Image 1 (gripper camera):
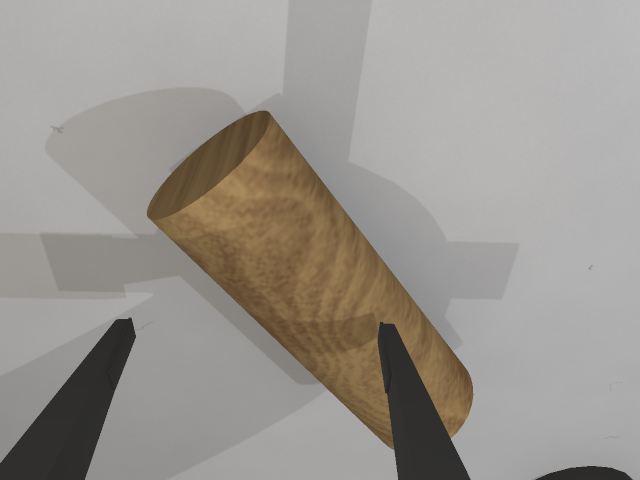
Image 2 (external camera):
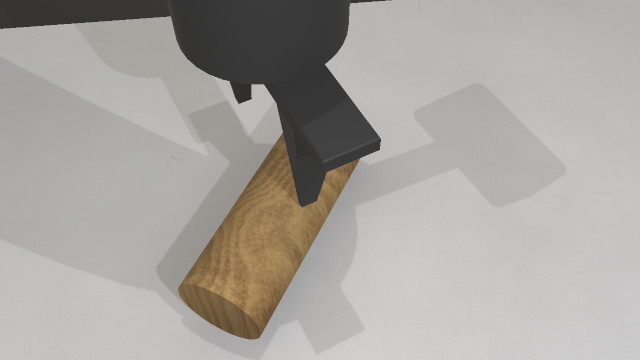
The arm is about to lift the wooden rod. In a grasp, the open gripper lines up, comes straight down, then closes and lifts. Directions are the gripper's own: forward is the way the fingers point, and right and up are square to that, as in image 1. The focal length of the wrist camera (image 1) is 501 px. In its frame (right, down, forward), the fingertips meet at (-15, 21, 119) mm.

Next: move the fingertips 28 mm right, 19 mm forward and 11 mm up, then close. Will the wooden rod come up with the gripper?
No
